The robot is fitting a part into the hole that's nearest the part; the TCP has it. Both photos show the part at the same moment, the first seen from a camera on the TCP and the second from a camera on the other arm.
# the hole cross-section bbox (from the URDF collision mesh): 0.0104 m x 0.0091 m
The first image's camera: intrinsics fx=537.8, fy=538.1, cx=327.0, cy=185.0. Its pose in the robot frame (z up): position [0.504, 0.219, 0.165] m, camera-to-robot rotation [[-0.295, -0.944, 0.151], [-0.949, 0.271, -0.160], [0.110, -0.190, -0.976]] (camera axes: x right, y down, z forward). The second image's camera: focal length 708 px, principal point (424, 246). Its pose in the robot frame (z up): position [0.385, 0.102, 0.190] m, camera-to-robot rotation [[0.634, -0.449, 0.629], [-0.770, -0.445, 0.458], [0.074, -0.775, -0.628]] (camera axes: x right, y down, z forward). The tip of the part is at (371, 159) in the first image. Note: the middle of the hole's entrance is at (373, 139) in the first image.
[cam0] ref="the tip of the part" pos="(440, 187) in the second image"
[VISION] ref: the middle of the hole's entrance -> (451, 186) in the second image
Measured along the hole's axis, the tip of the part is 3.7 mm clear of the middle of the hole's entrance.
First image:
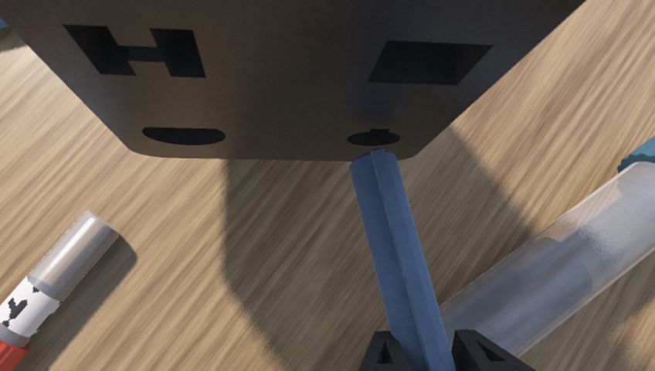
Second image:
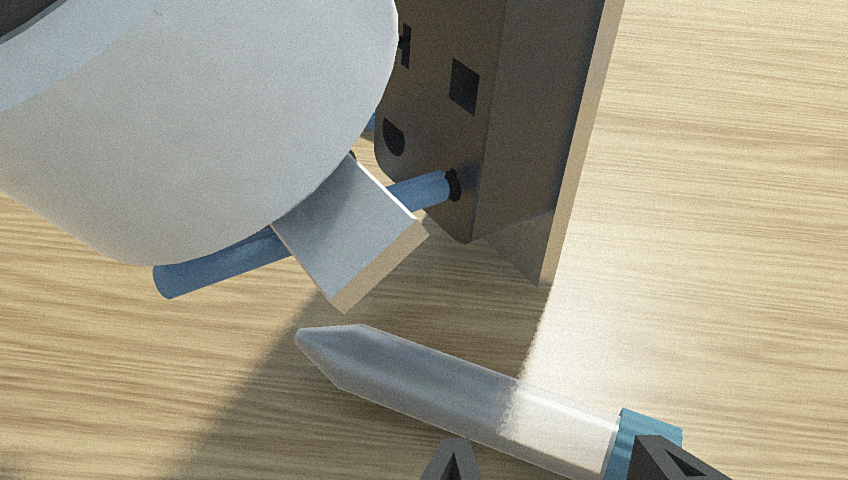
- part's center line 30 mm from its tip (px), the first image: (420, 341)
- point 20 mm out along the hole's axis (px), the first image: (376, 257)
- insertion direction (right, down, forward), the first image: [-0.01, -0.98, 0.19]
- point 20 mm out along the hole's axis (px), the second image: (391, 206)
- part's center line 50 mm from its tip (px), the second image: (295, 236)
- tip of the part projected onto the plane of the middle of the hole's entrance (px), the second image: (450, 183)
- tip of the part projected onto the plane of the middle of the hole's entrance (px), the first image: (371, 138)

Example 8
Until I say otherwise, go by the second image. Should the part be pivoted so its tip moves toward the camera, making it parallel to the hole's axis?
yes

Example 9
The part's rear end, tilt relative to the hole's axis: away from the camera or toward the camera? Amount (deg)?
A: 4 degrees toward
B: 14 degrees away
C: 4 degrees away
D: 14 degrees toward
D

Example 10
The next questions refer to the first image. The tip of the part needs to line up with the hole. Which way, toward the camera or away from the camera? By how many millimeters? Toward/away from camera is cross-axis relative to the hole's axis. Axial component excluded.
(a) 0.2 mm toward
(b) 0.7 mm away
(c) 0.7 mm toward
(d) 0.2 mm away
b

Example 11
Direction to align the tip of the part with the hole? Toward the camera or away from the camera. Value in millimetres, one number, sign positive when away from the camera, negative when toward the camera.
0.7
